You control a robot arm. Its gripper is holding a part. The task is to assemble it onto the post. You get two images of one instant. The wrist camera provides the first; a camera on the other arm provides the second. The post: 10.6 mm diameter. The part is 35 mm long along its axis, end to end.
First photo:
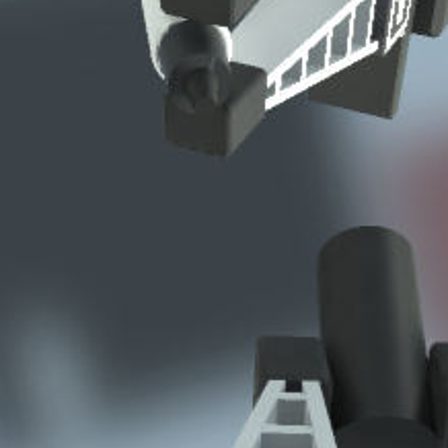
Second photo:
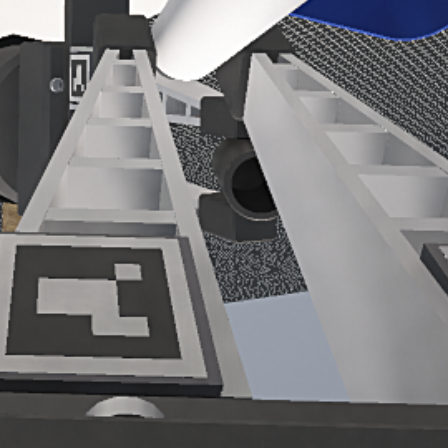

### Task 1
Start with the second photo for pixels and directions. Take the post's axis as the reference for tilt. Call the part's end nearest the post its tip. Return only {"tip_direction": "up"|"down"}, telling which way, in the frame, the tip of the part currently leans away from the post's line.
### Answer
{"tip_direction": "down"}

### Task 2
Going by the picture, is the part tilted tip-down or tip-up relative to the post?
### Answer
tip-down

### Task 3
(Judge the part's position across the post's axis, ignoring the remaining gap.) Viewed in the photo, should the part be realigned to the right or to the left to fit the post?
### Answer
Left

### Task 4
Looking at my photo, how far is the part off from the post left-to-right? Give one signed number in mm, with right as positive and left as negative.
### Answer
+19.5 mm

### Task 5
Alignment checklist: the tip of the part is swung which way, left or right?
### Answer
left

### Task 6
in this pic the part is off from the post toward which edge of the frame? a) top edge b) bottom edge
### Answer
b

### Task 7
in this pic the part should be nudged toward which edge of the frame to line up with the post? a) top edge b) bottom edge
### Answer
a

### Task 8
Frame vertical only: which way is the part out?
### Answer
Toward the bottom
